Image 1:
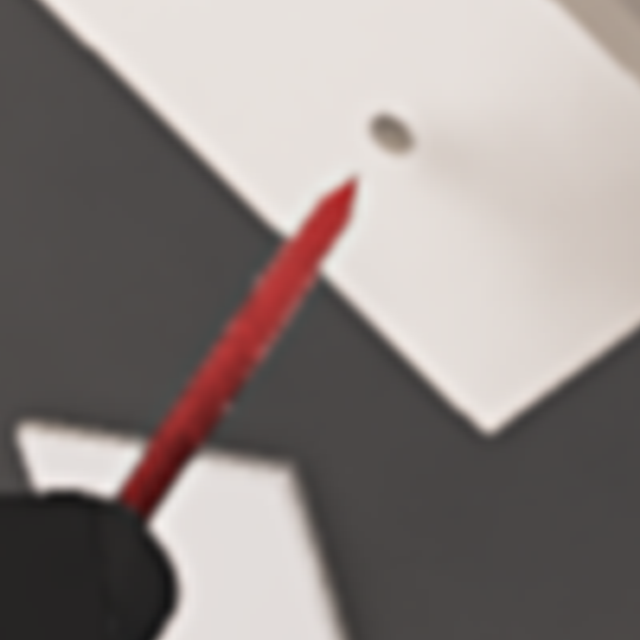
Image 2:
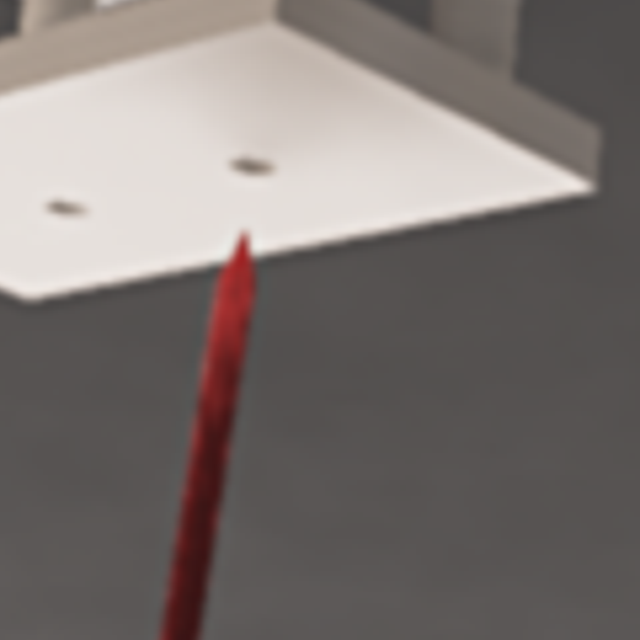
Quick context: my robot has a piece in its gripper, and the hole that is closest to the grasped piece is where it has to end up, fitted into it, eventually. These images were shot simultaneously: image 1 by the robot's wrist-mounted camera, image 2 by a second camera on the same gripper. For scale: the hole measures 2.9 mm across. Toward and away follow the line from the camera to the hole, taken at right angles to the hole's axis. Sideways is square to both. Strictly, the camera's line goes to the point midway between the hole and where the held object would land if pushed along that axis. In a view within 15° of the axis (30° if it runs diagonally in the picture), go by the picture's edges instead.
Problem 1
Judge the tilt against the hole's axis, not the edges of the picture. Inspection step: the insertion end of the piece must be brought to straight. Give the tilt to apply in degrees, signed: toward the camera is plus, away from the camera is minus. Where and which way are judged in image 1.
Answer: 5.2°

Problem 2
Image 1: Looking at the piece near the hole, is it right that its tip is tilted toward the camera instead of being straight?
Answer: No

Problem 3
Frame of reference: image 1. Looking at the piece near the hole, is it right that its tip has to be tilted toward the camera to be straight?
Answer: Yes

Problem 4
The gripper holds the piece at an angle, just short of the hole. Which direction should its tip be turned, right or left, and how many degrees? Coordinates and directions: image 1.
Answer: Right, 3.8 degrees

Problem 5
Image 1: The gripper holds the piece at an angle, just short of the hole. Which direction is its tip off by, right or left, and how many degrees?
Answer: Left, 3.8 degrees
